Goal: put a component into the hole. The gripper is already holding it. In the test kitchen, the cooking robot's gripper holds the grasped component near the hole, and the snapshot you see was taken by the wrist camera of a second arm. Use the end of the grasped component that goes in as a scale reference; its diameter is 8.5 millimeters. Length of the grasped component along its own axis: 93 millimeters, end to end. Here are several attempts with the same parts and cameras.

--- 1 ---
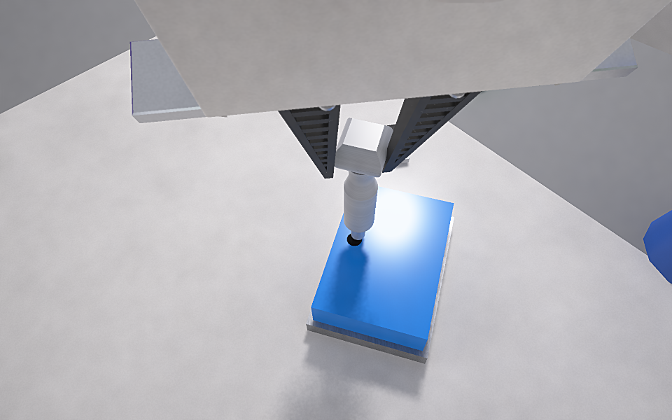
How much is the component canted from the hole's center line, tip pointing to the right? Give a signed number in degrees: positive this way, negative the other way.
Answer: -0.7
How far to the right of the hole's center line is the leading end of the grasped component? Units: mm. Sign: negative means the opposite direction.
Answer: 2
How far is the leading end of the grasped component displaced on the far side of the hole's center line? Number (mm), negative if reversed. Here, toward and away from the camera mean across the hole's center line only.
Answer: 2
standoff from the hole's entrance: 2 mm

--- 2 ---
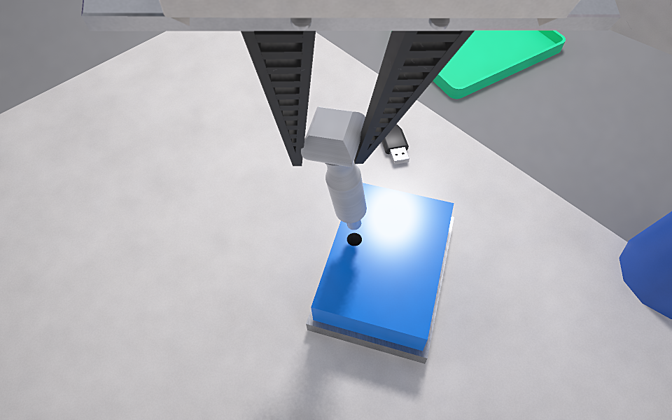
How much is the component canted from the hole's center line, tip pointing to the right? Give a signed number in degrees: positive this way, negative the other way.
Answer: 6.5
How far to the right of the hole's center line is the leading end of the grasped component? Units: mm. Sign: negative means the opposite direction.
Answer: 0
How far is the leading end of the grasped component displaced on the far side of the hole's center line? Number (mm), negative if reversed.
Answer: 2
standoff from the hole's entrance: 13 mm

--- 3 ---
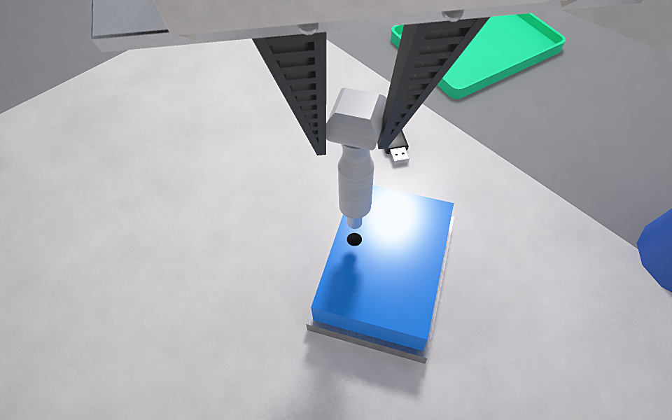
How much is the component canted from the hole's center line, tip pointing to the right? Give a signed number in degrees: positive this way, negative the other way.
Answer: 0.0
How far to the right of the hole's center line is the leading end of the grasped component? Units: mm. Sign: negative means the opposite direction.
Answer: 0
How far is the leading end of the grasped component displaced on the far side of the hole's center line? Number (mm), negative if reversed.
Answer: 0
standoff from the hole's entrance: 18 mm

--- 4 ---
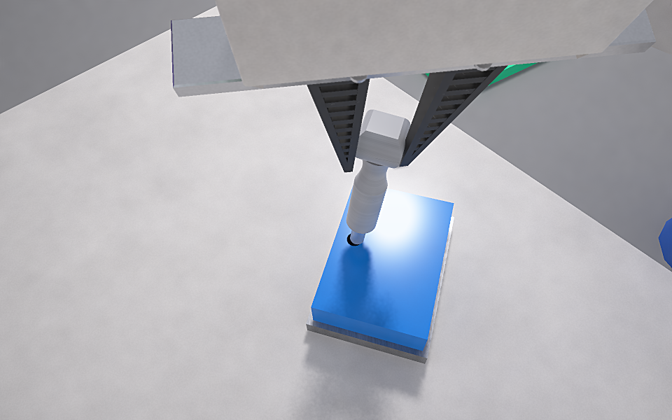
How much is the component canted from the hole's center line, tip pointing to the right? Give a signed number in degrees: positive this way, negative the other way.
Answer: -7.0
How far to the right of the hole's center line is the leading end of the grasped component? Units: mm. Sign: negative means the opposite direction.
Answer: 1
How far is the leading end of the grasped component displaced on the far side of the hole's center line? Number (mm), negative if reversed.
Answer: 0
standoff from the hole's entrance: 1 mm

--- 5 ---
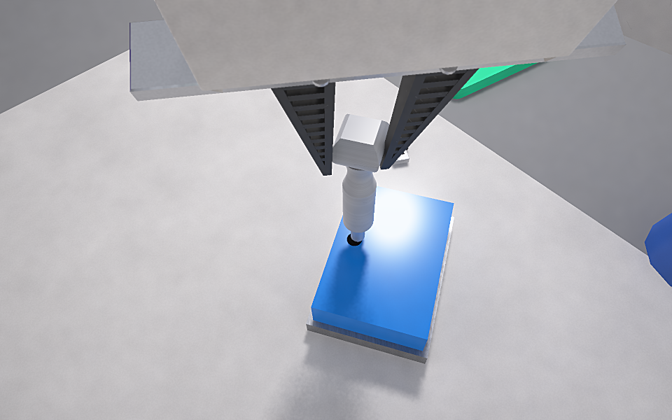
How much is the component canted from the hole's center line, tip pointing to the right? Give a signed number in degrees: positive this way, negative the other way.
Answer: 0.0
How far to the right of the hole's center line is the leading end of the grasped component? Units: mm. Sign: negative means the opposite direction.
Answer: 2
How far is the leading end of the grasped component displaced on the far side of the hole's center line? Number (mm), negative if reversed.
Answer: 1
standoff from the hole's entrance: 2 mm

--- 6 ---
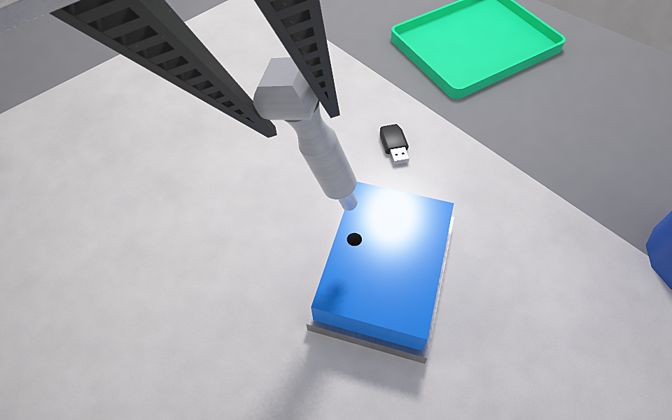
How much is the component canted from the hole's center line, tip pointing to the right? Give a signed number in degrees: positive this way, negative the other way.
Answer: 16.2
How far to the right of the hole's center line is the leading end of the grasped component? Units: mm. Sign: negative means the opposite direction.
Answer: -3
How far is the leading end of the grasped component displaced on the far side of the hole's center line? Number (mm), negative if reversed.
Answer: -3
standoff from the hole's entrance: 41 mm

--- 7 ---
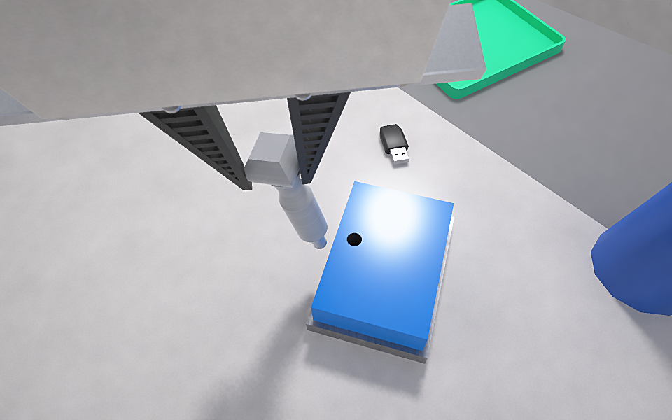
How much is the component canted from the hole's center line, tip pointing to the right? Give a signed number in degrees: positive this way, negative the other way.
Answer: 11.0
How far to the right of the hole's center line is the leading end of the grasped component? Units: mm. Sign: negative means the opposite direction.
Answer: -21
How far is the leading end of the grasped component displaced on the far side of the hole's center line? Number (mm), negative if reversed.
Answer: -3
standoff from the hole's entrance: 1 mm

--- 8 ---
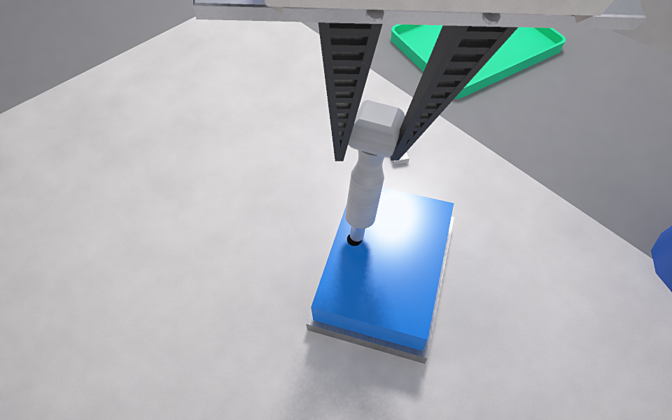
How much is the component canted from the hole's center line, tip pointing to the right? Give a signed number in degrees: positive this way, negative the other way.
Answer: -5.4
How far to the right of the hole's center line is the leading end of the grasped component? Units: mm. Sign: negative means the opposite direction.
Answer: 1
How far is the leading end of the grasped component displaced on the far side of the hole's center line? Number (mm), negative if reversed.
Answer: 2
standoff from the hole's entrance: 1 mm
